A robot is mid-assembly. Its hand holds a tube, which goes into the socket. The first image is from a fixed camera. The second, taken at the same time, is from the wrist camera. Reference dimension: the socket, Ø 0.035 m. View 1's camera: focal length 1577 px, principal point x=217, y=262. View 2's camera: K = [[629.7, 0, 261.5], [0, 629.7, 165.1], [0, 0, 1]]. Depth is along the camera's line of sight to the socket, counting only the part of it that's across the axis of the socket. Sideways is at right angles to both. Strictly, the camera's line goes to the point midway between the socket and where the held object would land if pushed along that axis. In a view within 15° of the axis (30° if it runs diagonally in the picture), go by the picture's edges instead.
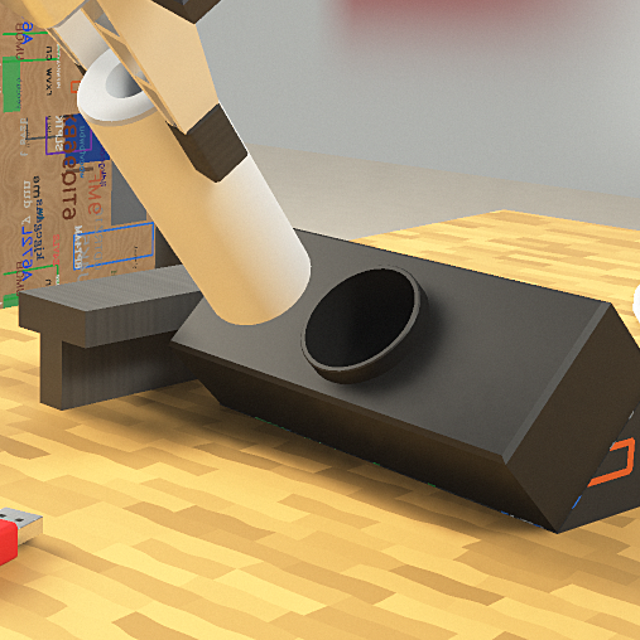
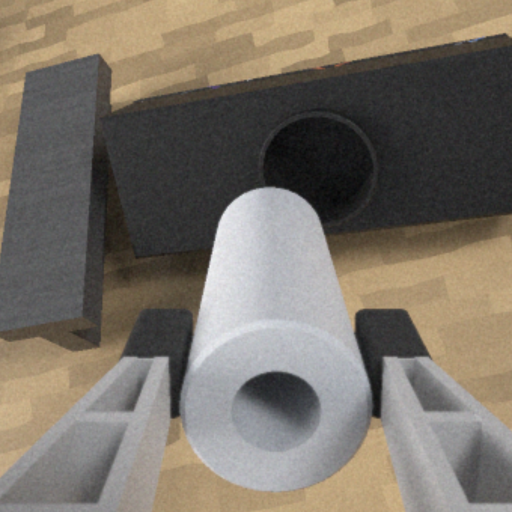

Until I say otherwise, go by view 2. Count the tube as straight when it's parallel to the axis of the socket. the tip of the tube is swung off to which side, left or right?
left

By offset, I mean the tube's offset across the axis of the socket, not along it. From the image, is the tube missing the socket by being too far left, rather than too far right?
Yes

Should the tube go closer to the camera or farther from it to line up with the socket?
Closer

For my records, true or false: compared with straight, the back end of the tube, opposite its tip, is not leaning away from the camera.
True
